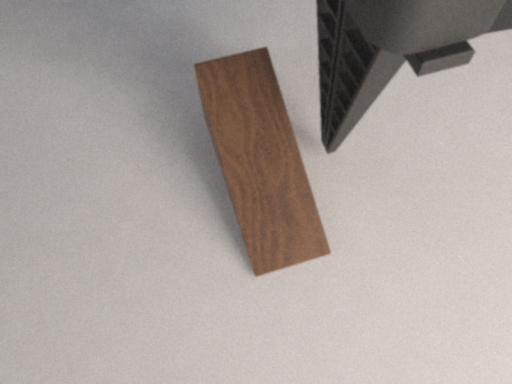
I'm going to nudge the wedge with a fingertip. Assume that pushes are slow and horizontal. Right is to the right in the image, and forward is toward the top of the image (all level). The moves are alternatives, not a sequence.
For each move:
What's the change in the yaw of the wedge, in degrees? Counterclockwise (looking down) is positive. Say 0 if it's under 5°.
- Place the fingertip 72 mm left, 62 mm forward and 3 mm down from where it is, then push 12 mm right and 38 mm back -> 0
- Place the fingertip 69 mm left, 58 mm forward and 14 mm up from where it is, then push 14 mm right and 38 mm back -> 0
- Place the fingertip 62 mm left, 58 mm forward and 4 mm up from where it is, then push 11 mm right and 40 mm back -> 0
